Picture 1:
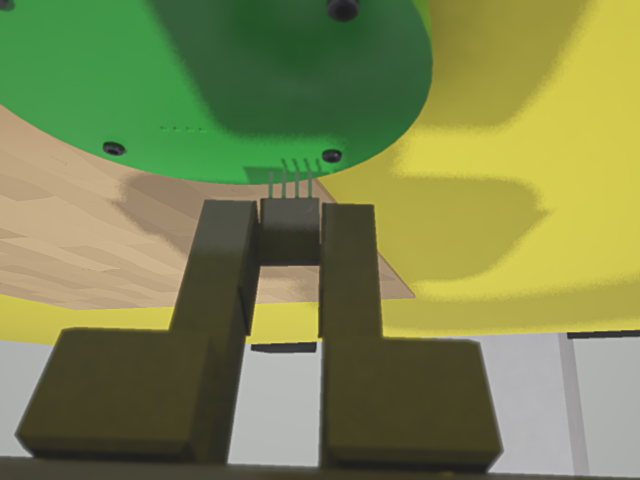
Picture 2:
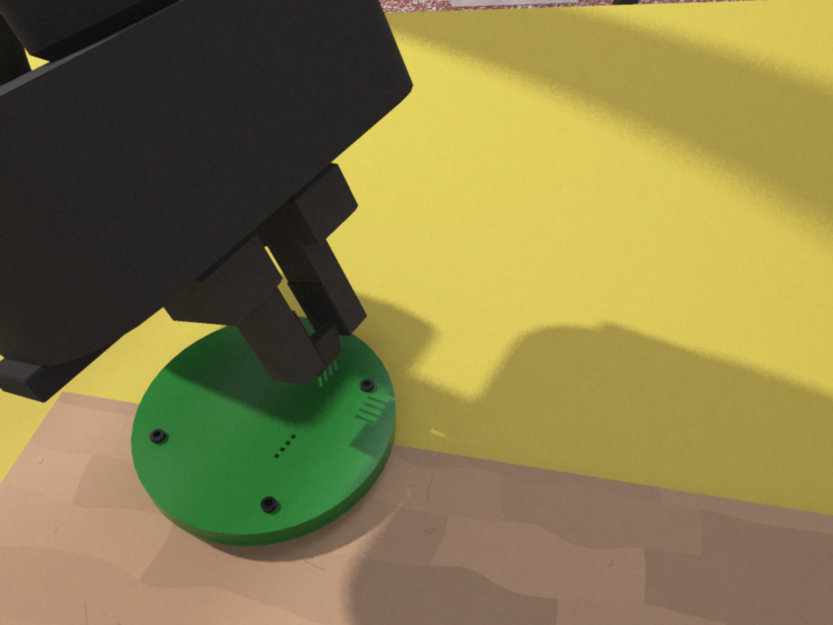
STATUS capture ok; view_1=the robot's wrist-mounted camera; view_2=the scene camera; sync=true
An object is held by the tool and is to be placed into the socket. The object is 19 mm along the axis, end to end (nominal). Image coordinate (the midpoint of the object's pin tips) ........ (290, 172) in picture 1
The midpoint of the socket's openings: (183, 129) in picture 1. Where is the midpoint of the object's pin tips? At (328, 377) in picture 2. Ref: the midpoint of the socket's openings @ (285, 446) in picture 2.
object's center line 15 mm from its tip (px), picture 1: (290, 244)
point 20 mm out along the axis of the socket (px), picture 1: (171, 223)
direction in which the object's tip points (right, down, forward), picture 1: [-0.01, -0.94, 0.35]
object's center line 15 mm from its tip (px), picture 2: (321, 342)
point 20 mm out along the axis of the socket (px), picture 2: (273, 405)
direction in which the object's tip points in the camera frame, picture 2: [0.04, 0.73, 0.68]
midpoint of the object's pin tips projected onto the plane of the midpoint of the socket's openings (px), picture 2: (331, 394)
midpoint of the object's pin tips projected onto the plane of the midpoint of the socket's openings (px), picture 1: (292, 134)
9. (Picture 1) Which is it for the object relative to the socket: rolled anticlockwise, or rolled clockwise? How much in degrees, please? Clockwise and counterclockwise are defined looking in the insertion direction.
anticlockwise, 1°
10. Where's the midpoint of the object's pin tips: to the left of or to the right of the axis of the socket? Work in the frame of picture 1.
right
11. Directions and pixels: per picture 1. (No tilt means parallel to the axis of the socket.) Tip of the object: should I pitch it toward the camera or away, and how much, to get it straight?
Toward, 3°
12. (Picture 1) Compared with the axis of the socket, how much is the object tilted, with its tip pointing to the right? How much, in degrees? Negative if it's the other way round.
-2
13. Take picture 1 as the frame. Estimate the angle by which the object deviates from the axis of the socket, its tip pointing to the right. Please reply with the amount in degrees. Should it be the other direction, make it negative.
-2
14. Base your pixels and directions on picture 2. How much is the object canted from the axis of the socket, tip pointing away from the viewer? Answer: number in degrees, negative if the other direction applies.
-4
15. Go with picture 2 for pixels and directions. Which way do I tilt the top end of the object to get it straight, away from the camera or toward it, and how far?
Toward the camera, 4 degrees
